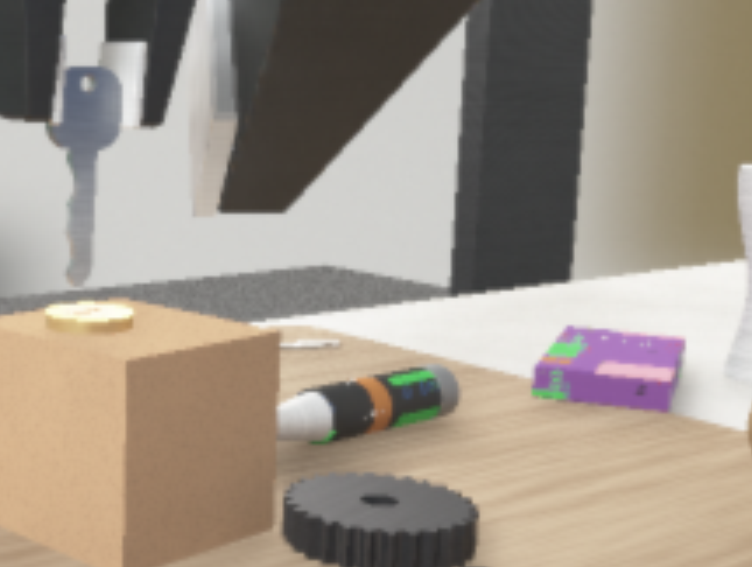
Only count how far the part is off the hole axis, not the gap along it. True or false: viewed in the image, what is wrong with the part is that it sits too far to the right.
False
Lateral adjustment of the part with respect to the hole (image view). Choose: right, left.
Right
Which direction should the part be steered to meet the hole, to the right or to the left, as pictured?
It should be steered to the right.
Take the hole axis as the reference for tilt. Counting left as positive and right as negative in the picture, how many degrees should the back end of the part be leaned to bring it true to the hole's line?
2°
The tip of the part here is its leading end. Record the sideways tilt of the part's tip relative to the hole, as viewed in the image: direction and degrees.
Left, 2°
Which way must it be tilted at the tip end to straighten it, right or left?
right
